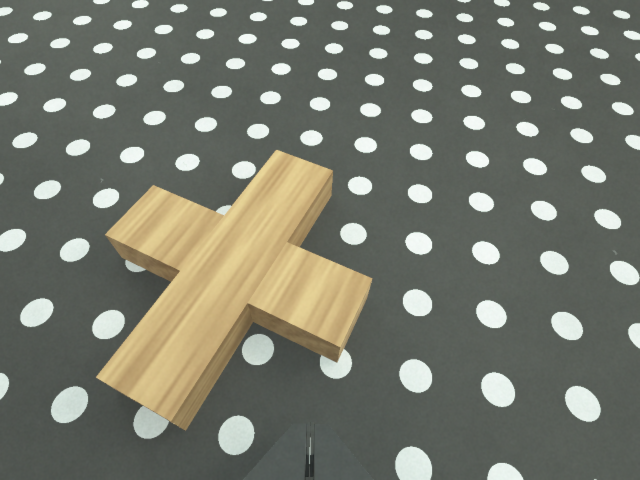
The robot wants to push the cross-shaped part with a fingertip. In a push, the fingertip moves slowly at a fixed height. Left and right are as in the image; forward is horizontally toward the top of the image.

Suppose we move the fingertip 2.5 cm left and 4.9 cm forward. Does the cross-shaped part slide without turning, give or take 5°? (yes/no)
yes
